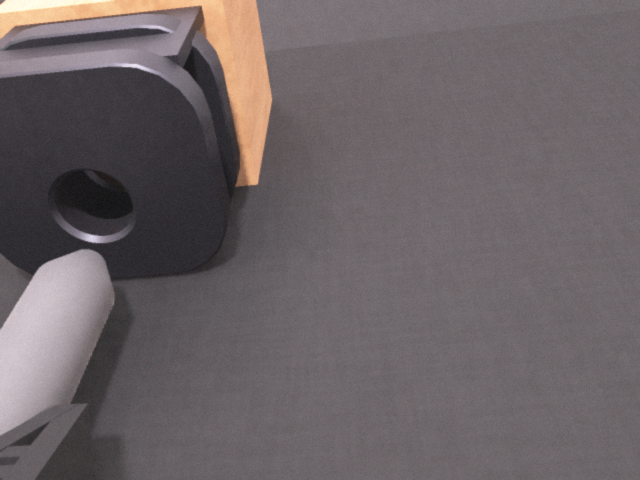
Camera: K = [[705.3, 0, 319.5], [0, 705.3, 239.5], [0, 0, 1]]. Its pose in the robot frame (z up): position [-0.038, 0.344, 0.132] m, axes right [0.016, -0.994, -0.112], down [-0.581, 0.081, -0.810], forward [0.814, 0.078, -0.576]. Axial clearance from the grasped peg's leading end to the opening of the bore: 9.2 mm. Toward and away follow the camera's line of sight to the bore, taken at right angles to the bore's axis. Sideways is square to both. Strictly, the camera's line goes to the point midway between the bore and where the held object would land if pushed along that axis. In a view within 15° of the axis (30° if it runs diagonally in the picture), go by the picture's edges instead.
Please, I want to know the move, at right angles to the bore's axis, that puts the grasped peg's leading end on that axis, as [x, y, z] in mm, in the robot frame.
[0.0, 0.1, 6.0]
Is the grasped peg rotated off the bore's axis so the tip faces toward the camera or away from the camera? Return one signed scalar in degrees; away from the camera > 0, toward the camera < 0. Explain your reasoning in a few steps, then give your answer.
Tip at (88, 263)
30 mm back along its center line: (25, 385)
If it were straight, that would be at (29, 389)
The difference has a component of 2.9 px toward the camera
At about 4.6 px/mm, that's 2.9 / 4.6 = 0.6 mm
Its rear end leans asin(0.6 / 30) = 1° that way, so its tip points away from the camera
Answer: 1
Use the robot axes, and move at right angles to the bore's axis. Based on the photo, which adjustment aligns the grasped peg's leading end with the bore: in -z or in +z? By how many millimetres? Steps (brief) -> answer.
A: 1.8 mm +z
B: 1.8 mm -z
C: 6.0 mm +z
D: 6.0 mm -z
Move right ≈ -3.7 mm, along [0.00, -0.80, -0.60]
Move away from the camera ≈ -4.7 mm, along [0.00, 0.60, -0.80]
z: -3.7 × -0.6 + -4.7 × -0.8 = 6.0 mm
Answer: C
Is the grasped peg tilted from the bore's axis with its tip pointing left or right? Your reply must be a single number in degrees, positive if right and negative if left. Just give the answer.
2
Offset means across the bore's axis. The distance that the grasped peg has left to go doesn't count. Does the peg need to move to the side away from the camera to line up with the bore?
No
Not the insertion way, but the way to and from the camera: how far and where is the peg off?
4.7 mm too far from the camera
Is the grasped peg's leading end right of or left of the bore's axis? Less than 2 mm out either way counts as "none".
Right
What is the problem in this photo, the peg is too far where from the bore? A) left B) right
B
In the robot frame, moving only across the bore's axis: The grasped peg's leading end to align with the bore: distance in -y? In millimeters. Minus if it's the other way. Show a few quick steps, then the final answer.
Move right ≈ -3.7 mm, along [0.00, -0.80, -0.60]
Move away from the camera ≈ -4.7 mm, along [0.00, 0.60, -0.80]
y: -3.7 × -0.8 + -4.7 × 0.6 = 0.1 mm
Answer: -0.1
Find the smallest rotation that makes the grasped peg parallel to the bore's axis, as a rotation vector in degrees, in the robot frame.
[0, -2, 1]
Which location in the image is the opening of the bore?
(92, 207)
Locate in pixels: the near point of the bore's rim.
(106, 178)
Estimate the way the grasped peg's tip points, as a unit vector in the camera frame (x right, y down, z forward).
[0.03, -0.55, 0.83]
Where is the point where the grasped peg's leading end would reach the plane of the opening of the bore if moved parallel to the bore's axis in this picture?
(102, 233)
